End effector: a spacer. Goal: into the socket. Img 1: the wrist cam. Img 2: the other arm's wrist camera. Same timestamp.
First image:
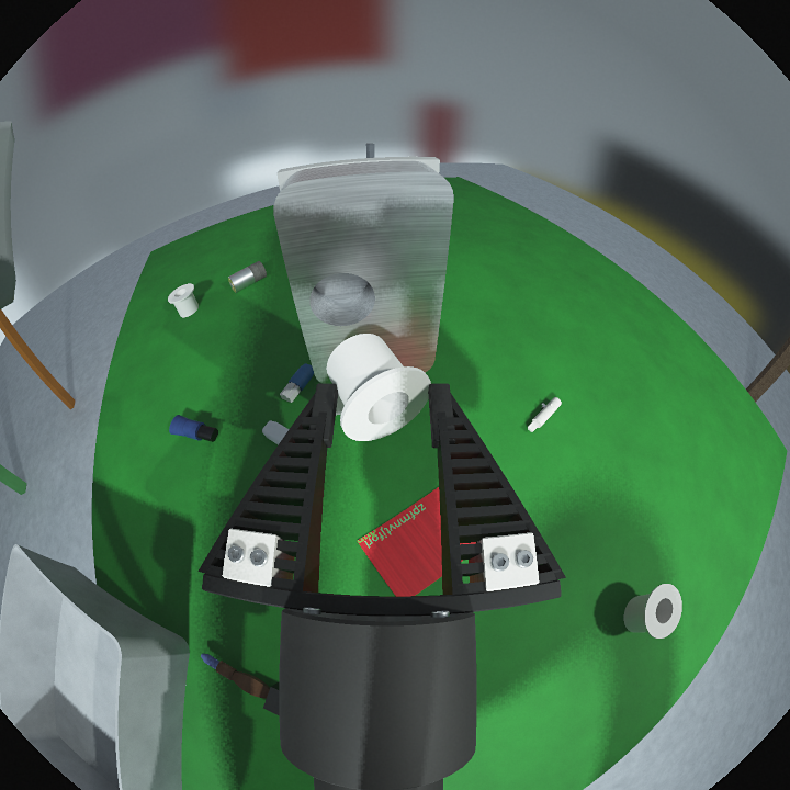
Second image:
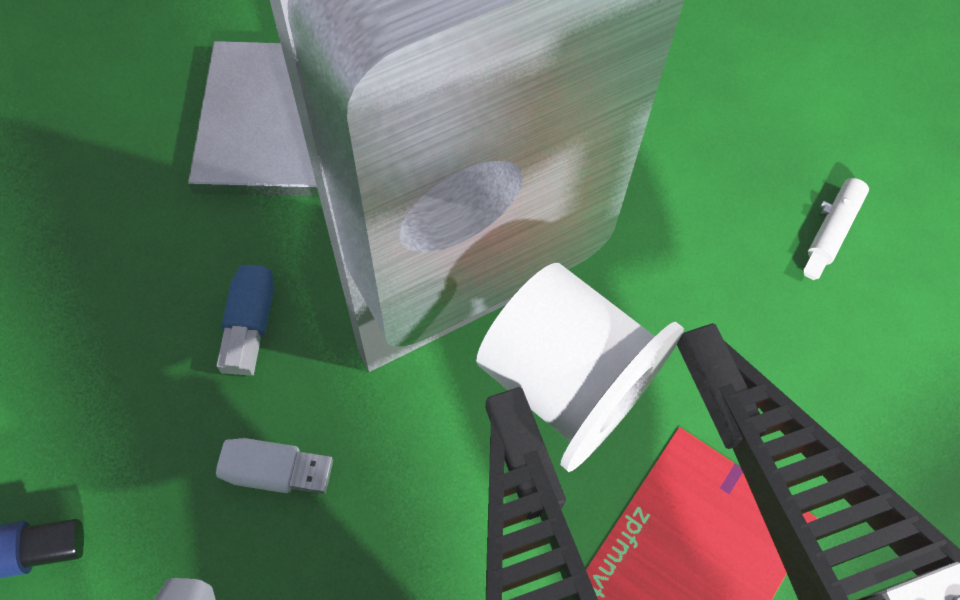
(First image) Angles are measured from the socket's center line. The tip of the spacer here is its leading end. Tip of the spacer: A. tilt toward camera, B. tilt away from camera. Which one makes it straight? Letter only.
A
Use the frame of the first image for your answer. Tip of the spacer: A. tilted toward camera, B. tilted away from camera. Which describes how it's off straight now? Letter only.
B
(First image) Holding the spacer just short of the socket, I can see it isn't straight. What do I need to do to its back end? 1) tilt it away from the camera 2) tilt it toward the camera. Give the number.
1
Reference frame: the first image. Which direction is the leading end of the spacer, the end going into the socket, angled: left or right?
left
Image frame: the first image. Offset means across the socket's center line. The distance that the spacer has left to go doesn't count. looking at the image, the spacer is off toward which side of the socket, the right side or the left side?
the right side
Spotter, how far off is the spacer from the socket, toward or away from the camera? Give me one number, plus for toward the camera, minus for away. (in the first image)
-19.1 mm
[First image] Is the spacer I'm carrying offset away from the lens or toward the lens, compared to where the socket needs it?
It's offset away from the lens.
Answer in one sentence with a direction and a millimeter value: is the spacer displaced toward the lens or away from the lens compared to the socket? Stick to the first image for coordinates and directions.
It is displaced 19.1 mm away from the lens.
